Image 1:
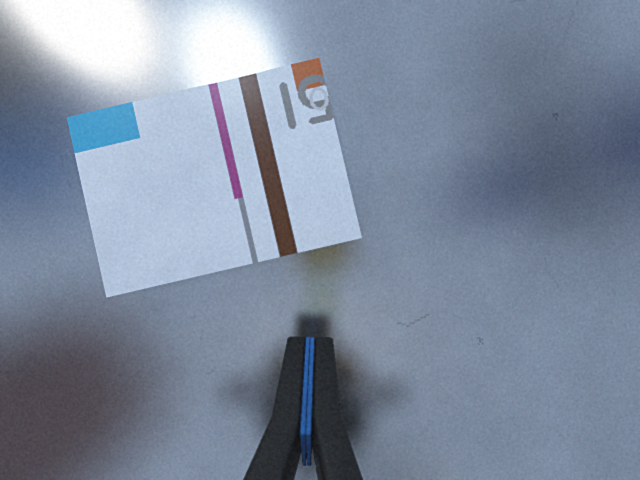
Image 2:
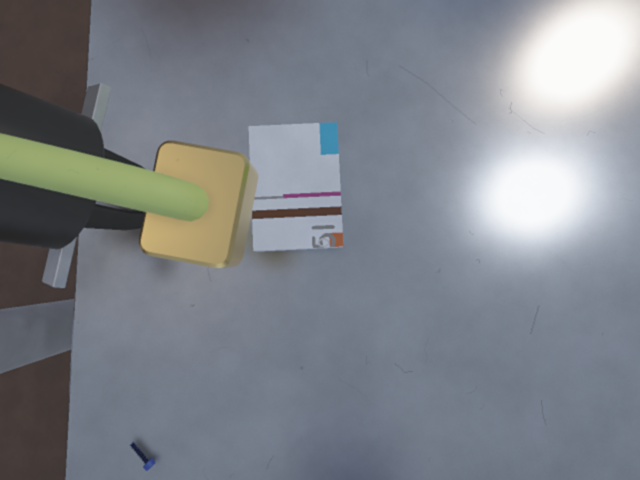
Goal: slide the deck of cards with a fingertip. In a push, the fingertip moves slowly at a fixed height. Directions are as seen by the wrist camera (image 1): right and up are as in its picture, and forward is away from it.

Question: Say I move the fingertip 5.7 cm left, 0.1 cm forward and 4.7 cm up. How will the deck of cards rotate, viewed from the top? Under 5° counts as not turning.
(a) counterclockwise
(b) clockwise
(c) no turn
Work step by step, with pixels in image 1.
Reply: The push goes from [310, 355] to [143, 217].
In image 1, it goes mostly left.
The center of mass is at [221, 182].
The push's line passes below the center of mass.
Pushing left, below the center of mass, turns it clockwise.
Answer: b
